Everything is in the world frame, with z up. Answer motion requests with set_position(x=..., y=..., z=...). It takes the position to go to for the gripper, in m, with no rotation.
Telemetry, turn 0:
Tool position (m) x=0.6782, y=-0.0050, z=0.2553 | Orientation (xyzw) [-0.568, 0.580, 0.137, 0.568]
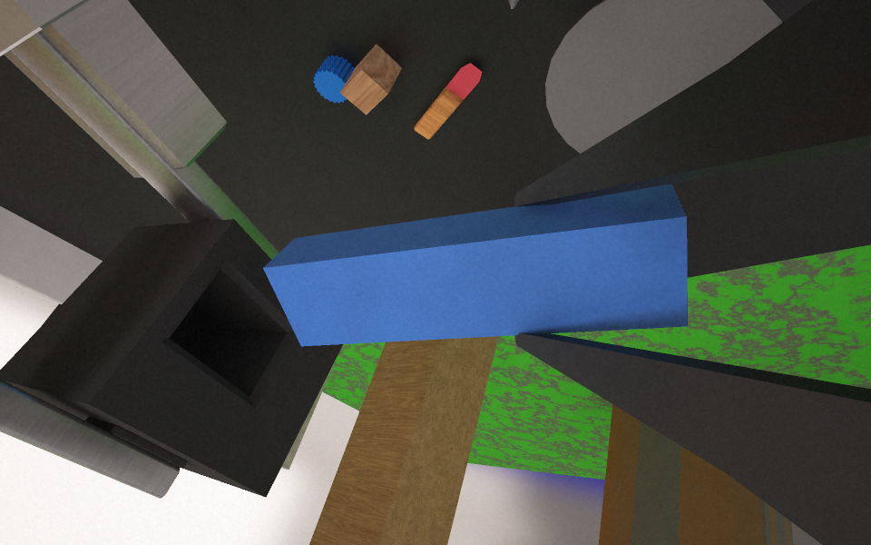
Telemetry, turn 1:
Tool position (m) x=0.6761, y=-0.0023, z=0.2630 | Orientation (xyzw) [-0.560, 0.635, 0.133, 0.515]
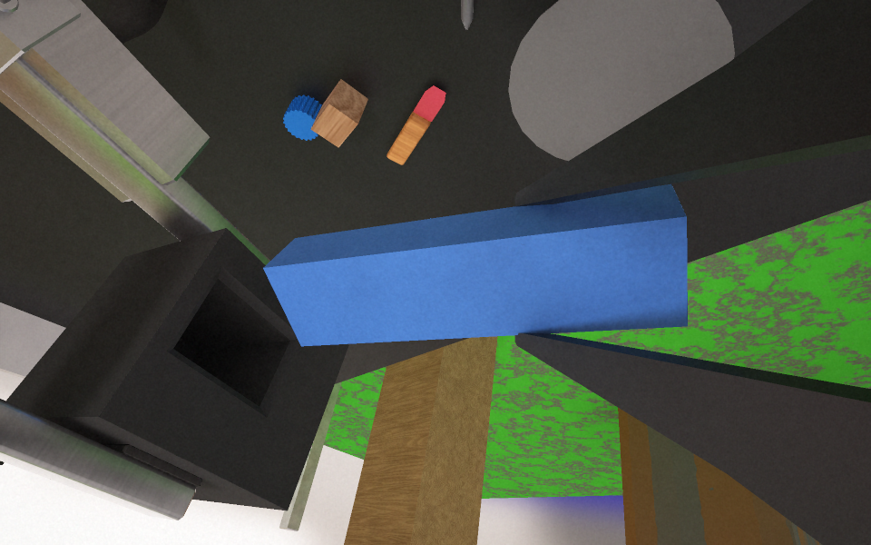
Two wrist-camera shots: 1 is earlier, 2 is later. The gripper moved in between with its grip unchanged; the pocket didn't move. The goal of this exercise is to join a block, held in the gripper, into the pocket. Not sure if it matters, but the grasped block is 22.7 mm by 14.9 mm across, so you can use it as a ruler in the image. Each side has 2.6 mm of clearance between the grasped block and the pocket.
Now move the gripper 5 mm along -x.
set_position(x=0.6711, y=-0.0023, z=0.2630)
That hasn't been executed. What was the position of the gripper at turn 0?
x=0.6782, y=-0.0050, z=0.2553
